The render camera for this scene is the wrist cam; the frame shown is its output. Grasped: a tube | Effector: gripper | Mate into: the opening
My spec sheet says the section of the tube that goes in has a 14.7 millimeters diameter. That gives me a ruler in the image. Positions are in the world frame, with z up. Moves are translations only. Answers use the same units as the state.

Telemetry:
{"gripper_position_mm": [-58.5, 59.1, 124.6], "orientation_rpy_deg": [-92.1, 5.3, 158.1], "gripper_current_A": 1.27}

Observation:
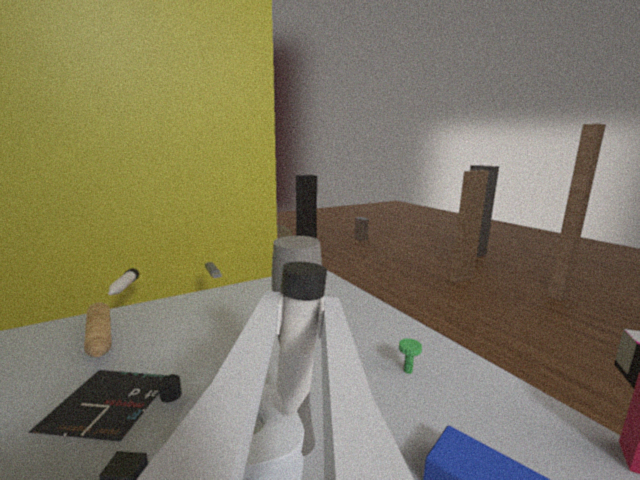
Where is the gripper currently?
[-58.5, 59.1, 124.6]
